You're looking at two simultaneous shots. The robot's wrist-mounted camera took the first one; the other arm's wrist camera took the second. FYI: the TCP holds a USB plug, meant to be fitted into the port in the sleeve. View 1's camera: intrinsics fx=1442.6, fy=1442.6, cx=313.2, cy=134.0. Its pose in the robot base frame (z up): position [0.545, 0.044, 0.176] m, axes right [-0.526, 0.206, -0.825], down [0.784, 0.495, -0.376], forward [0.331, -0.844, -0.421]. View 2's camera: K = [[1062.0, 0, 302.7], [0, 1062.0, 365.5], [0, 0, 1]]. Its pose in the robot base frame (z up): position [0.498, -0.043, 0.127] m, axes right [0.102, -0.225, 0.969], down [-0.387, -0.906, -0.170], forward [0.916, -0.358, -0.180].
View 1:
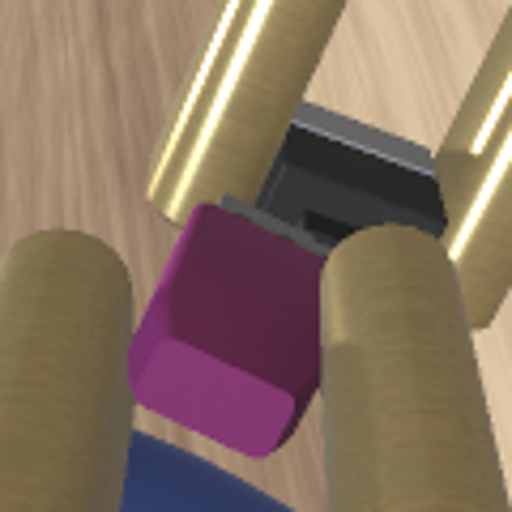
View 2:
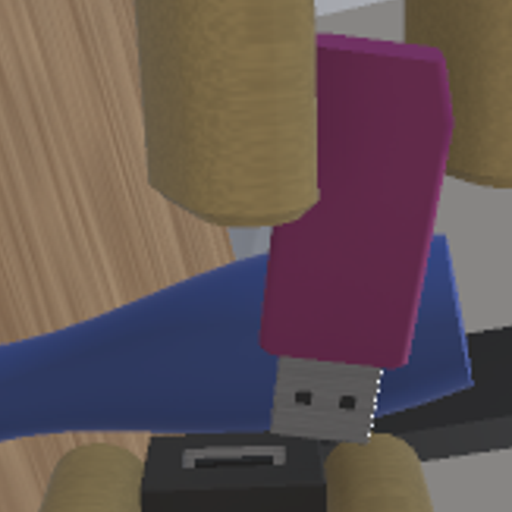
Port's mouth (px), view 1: (343, 242)
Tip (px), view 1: (261, 229)
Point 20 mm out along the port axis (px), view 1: (353, 329)
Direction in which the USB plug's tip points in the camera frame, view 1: [0.05, -0.26, 0.96]
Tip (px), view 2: (319, 430)
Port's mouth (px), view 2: (233, 456)
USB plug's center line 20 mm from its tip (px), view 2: (342, 282)
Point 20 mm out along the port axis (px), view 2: (225, 302)
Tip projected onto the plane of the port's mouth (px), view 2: (319, 450)
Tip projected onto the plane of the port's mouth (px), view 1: (261, 219)
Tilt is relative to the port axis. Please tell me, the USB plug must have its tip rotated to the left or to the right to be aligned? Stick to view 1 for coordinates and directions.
To the left.
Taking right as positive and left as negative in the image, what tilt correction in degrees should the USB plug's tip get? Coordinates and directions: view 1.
-4°
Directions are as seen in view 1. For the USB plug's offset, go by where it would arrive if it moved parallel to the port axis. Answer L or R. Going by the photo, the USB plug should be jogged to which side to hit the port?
R
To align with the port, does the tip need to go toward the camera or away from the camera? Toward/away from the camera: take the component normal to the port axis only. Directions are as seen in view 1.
Away
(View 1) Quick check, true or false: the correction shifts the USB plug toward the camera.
False
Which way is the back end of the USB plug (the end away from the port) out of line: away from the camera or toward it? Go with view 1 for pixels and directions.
Toward it
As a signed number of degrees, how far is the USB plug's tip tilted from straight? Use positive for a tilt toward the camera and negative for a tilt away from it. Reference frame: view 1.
-9°
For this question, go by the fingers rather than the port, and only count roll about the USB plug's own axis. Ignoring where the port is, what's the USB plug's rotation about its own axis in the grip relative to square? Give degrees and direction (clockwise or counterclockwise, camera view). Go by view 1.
27° clockwise
